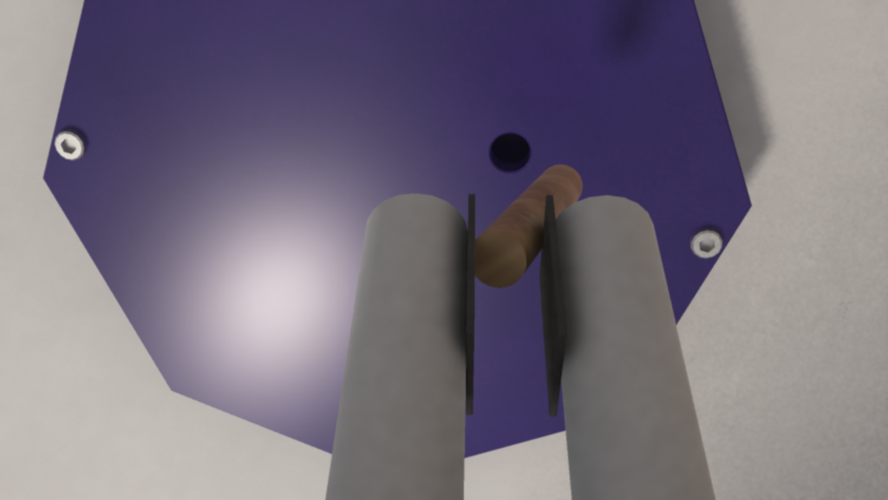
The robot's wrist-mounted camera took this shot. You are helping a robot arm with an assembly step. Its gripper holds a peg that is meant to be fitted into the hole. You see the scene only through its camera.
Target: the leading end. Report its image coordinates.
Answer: (560, 185)

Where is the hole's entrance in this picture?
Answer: (510, 153)

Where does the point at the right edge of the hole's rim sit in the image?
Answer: (530, 152)

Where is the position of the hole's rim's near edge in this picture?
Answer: (509, 133)

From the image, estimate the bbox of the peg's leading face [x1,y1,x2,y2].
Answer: [539, 164, 582, 206]

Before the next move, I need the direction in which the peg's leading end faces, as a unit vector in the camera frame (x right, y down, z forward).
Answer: [0.30, -0.27, 0.91]

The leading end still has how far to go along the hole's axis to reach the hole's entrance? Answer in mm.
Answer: 31 mm

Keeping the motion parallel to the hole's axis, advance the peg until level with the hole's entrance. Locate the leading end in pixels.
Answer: (555, 131)

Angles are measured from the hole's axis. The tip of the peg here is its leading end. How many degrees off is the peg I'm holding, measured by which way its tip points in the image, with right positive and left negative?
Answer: 12°

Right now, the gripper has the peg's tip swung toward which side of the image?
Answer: Right

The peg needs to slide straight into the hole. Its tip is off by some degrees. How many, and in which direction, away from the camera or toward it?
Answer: 8 degrees, away from the camera.

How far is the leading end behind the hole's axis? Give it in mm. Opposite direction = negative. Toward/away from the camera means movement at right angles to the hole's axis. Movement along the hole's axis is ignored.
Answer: -4

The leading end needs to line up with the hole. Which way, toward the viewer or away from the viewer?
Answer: Away
